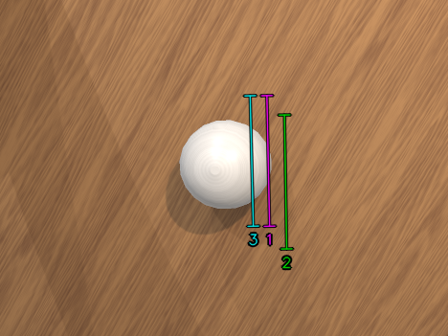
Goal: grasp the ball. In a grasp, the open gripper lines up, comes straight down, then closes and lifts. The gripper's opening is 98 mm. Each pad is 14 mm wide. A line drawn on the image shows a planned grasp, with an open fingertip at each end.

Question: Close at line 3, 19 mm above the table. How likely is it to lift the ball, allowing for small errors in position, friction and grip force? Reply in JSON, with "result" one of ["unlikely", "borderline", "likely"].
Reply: {"result": "likely"}
